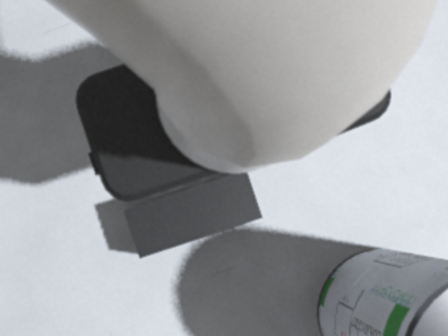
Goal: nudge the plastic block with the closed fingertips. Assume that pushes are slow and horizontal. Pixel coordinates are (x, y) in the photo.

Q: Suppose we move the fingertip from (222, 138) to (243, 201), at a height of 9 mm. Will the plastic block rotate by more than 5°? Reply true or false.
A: true
